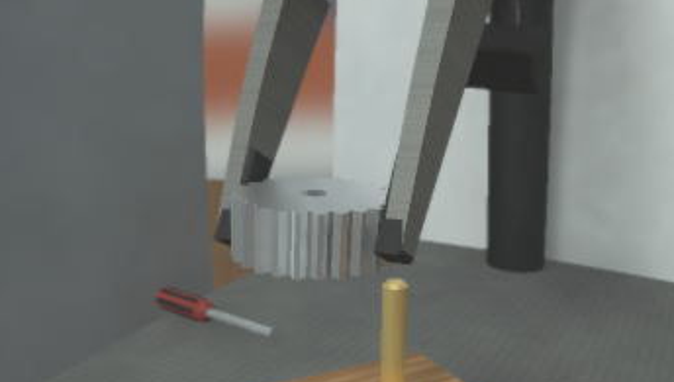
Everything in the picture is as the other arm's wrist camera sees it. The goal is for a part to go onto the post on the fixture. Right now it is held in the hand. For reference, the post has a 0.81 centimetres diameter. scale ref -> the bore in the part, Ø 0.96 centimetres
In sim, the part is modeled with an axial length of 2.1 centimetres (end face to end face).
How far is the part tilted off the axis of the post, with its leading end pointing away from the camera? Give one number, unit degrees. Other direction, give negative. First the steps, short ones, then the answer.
If it were straight, the part would be seen about 74° from end-on
It's seen about 72° from end-on
Its tail end leans 74 - 72 = 2° nearer to the camera, so its leading end points further from the camera
Answer: +2

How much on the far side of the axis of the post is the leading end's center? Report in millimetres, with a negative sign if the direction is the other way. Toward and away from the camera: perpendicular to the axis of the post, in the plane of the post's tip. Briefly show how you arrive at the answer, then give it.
Leading end at [312, 252], post at [395, 281]
Gap along the axis ≈ 4.2 mm
Pushed straight on, it lands at [312, 263]
Its miss has a component of 17.8 px further from the camera
Scale that way ≈ 0.92 px/mm
Offset = 17.8 / 0.92 = 19.3 mm
Answer: +19.3

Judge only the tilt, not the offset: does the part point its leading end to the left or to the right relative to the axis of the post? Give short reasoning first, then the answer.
Leading end at [312, 252]
20 mm back along its center line: [314, 195]
If it were straight, that would be at [312, 194]
The difference has a component of 2.7 px to the right
At about 3.02 px/mm, that's 2.7 / 3.02 = 0.9 mm
Its tail end leans asin(0.9 / 20) = 3° that way, so its leading end points to the left
Answer: left
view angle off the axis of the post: 72°
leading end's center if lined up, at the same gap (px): [395, 268]
